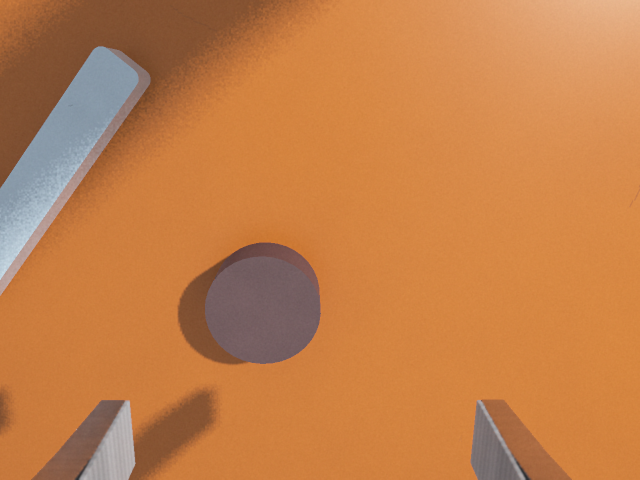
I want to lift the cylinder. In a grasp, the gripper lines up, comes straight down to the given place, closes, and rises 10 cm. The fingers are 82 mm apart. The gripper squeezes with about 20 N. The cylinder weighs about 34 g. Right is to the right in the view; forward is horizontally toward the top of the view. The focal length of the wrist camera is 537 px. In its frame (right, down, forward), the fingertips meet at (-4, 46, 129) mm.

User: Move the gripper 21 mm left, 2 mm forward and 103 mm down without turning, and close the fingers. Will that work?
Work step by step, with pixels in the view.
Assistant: Open fingertips: (159, 279) and (353, 280)
Their height above the table: 13 mm
Way in: clear.
The fingers overlap it by 8 mm from their tips.
Width at the pads: 46 mm
Once gripped, the pads press on it about 5° from head-on.
Weight: about 34 g
Center of mass: (264, 302), 11 mm horizontally from the middle of where it's gripped
The pads can hold that.
Answer: Yes

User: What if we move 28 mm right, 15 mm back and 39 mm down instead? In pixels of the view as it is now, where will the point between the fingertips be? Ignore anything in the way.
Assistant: (393, 397)

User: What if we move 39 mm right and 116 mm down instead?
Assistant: (391, 273)

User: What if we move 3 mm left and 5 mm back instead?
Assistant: (290, 450)

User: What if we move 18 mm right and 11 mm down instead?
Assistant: (374, 404)
